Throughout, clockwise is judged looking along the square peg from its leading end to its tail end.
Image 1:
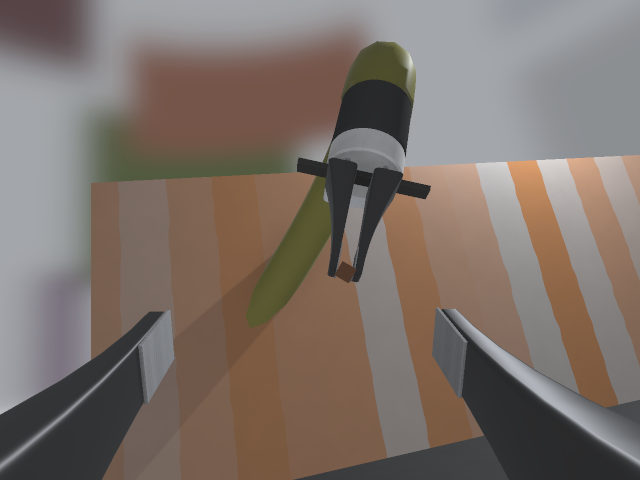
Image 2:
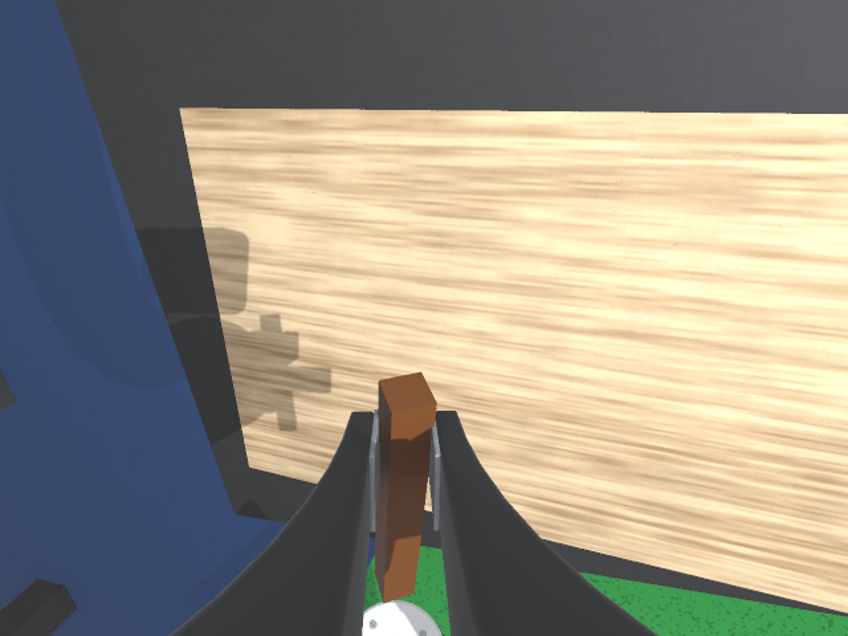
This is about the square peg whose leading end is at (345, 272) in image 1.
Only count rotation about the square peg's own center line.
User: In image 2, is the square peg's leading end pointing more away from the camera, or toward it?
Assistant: away
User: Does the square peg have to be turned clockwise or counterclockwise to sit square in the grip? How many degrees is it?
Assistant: counterclockwise, 18 deg
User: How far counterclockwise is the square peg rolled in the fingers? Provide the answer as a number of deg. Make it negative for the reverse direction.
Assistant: -18
